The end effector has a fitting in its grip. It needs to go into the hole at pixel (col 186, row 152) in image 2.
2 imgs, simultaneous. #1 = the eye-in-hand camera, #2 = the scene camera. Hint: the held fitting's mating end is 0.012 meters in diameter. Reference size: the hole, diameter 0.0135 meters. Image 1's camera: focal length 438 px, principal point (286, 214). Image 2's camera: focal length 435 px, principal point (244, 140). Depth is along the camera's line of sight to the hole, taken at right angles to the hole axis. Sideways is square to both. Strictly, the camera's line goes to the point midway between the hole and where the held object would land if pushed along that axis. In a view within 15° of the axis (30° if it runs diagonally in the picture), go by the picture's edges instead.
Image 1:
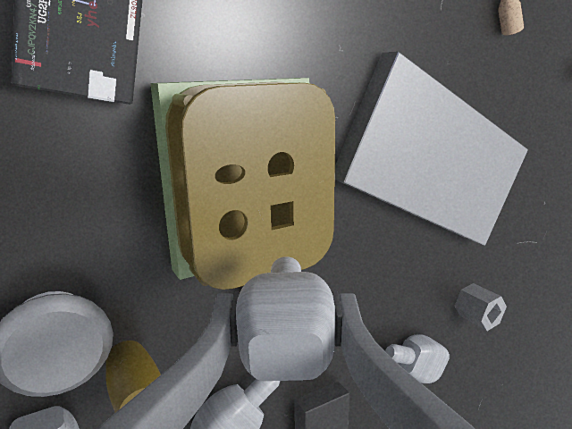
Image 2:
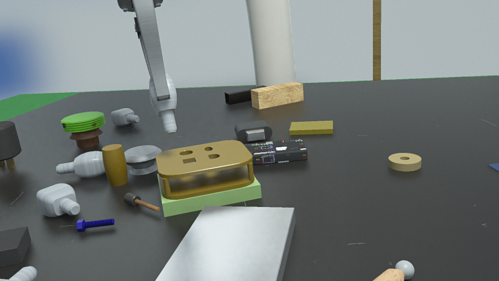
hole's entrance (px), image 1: (233, 225)
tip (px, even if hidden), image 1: (286, 265)
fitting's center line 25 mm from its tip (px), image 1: (286, 298)
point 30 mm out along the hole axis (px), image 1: (264, 248)
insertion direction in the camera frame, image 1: [-0.49, -0.27, 0.83]
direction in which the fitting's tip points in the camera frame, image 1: [0.00, -0.36, 0.93]
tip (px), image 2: (171, 133)
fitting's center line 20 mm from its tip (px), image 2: (167, 113)
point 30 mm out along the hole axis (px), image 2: (182, 123)
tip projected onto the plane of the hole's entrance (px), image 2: (175, 158)
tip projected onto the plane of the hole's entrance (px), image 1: (258, 245)

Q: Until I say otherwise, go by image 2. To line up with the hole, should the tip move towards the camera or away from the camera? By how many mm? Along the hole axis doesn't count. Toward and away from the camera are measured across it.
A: 12.1 mm away

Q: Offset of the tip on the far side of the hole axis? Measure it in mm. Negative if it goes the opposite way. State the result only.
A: -12.1

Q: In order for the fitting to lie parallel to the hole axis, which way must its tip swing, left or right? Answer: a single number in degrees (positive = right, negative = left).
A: -4.2

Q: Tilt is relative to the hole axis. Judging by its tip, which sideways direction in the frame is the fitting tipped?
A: Right

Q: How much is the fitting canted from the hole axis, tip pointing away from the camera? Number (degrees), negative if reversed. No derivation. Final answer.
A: -29.4

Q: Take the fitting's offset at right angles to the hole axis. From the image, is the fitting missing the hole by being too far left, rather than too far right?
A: Yes

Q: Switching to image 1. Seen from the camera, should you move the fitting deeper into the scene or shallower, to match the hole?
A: Shallower
